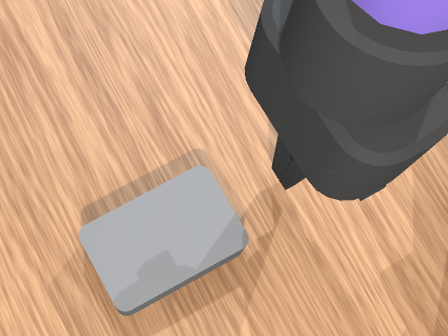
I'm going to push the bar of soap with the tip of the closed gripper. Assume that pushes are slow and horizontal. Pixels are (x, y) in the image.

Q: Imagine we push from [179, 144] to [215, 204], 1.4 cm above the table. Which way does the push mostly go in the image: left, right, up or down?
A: down

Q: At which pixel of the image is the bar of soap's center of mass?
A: [163, 241]

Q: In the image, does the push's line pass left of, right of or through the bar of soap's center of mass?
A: Right of it

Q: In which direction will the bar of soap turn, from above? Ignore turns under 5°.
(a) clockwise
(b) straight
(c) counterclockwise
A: a
